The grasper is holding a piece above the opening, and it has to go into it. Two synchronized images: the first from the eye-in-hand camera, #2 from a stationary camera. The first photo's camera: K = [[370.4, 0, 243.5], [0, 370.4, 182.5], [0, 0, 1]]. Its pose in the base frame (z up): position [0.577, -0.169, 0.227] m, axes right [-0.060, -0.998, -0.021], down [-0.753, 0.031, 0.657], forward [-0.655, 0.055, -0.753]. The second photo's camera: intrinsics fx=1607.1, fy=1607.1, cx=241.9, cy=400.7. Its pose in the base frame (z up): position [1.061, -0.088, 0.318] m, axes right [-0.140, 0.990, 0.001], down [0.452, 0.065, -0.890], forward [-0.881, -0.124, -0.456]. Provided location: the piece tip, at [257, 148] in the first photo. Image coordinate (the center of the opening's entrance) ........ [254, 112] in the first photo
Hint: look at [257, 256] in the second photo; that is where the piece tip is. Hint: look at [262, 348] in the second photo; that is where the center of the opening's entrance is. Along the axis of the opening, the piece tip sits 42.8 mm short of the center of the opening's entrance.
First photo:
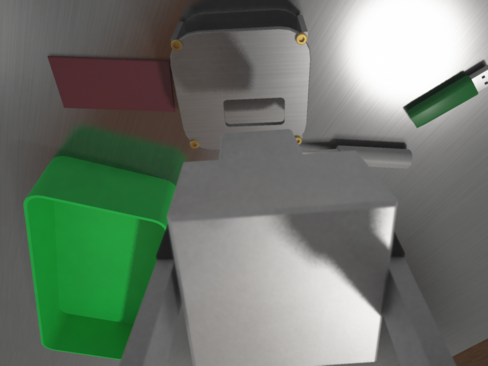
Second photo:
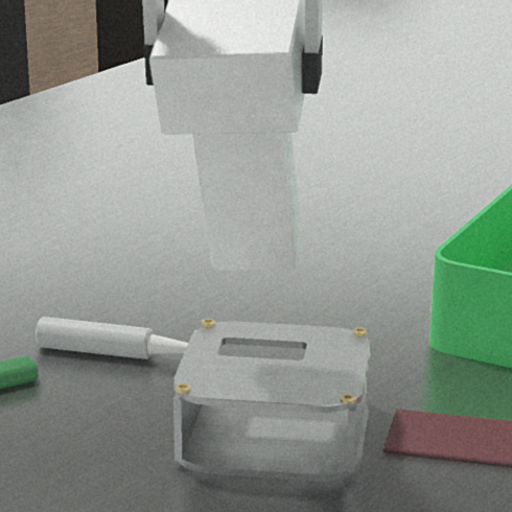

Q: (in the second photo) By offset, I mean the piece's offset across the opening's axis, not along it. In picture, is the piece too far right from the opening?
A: No
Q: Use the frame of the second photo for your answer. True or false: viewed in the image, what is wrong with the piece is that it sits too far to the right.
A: False
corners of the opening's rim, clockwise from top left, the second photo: [222, 336], [307, 342], [303, 360], [216, 355]
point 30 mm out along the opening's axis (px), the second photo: [262, 281]
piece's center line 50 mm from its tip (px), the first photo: [265, 194]
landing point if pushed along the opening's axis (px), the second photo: [256, 353]
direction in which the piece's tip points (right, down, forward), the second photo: [0.10, 0.74, 0.66]
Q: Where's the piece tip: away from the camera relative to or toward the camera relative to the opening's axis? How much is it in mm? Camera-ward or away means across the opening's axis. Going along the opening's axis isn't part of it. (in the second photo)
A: toward, 5 mm
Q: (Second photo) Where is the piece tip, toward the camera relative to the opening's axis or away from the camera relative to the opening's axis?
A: toward
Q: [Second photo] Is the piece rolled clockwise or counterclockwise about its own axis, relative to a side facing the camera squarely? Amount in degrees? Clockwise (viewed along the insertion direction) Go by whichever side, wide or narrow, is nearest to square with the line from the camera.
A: clockwise, 11°
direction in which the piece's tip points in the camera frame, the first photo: [-0.03, -0.43, 0.90]
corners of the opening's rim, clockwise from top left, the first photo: [222, 100], [284, 97], [284, 124], [225, 126]
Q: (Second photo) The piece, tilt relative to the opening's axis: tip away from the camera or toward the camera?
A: away
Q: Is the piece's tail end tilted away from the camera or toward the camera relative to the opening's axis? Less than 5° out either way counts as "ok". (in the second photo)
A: toward
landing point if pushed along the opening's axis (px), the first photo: [256, 105]
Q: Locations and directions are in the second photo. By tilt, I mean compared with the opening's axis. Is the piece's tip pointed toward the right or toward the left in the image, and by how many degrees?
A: Toward the right, 6°
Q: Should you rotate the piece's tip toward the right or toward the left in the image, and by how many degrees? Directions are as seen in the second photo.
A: Toward the left, 6°
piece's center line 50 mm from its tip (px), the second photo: [244, 150]
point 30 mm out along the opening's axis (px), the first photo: [254, 141]
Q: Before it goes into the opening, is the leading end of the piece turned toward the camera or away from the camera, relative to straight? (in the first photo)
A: away
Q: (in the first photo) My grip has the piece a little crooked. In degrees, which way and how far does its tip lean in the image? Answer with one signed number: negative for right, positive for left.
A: 3°
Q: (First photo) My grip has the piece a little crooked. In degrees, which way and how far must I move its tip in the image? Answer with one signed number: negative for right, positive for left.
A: -3°
